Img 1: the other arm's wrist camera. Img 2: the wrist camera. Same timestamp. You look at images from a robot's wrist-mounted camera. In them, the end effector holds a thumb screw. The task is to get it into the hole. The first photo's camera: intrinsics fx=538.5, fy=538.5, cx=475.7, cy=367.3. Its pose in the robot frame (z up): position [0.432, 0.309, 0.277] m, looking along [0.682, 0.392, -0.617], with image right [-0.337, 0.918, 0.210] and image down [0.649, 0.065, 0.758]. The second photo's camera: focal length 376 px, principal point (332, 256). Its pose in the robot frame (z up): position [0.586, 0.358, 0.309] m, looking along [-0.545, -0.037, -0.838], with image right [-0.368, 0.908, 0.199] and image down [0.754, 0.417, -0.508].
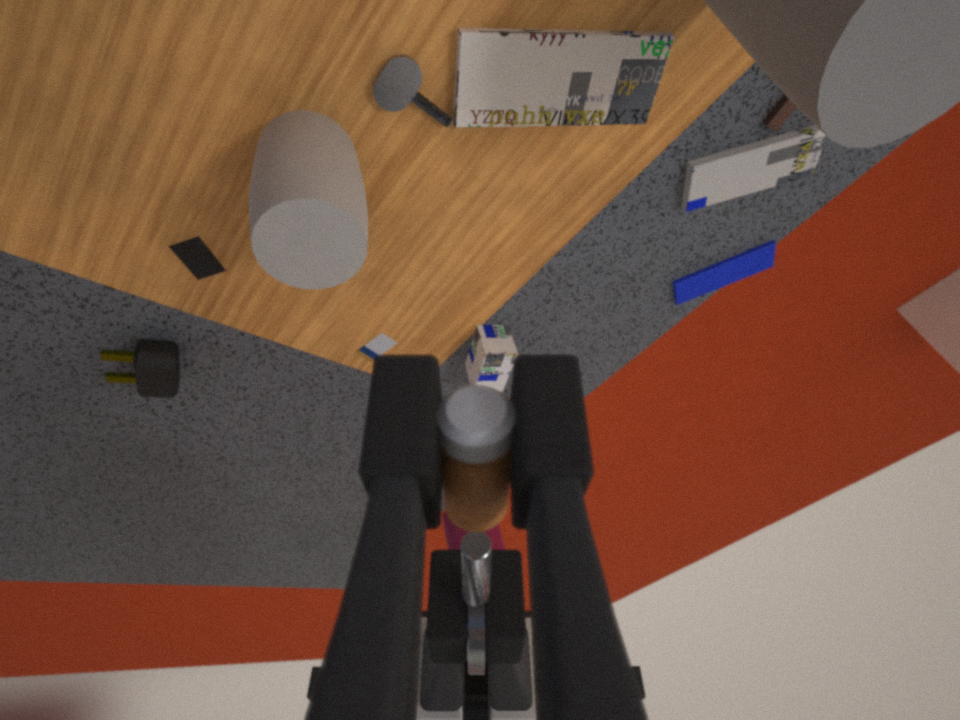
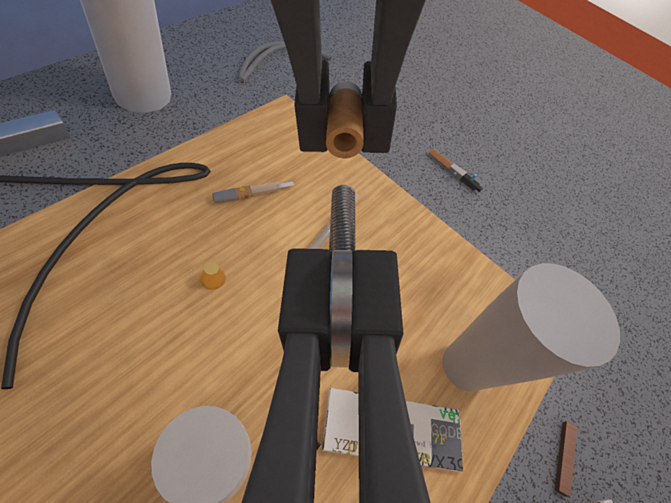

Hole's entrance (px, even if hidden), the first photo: (476, 502)
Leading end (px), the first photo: (476, 544)
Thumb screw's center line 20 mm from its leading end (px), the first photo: (476, 586)
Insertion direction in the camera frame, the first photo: [0.00, -0.69, -0.73]
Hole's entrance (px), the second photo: (344, 143)
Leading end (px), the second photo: (343, 192)
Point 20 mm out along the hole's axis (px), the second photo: (343, 195)
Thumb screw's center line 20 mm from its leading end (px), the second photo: (342, 257)
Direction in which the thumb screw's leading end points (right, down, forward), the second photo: [0.03, -0.81, 0.59]
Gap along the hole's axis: 18 mm
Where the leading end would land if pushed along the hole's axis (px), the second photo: (344, 147)
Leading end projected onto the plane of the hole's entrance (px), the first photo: (476, 495)

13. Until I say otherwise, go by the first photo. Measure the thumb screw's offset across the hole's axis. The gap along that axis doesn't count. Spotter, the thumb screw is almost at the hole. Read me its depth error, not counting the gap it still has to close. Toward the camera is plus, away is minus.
-1 mm

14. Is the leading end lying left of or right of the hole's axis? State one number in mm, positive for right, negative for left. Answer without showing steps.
0
